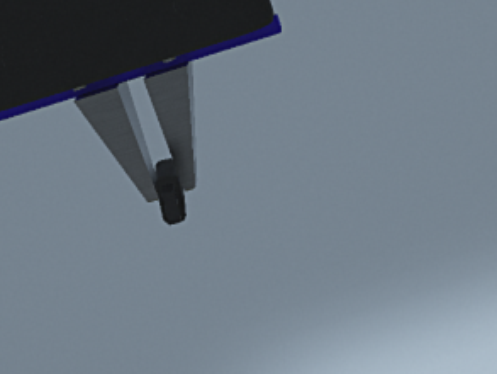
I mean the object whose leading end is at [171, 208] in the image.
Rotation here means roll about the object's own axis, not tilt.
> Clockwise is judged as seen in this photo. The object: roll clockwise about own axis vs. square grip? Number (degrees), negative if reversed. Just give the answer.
6.6
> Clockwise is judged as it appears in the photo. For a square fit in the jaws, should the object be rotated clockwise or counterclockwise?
Counterclockwise
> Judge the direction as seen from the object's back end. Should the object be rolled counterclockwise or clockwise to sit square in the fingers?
Clockwise
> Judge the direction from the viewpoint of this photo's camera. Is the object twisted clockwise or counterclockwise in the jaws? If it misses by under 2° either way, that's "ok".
Clockwise
